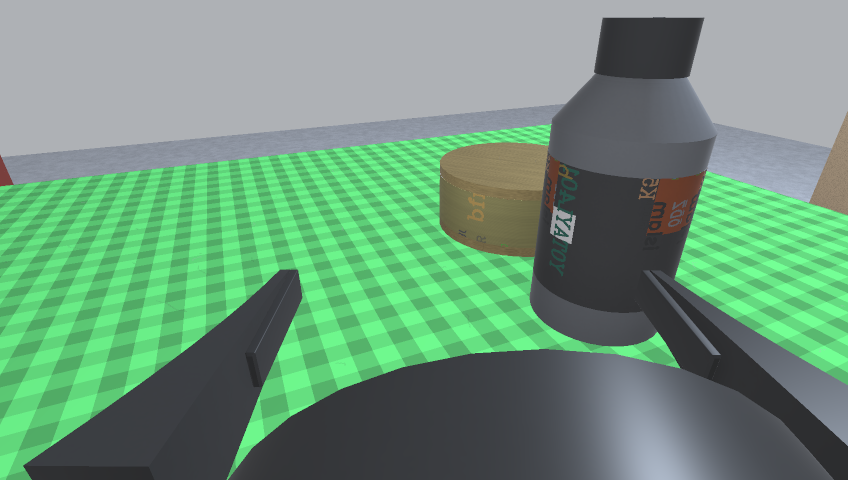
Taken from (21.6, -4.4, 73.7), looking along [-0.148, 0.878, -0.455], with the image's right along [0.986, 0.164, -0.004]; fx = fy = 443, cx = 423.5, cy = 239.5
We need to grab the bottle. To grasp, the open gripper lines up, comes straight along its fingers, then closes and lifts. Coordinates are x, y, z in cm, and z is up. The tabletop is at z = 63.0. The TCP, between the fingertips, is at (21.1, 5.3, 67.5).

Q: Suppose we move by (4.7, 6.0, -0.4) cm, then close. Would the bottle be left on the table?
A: No.

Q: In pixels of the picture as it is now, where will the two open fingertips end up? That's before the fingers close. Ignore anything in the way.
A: (488, 214) and (727, 214)
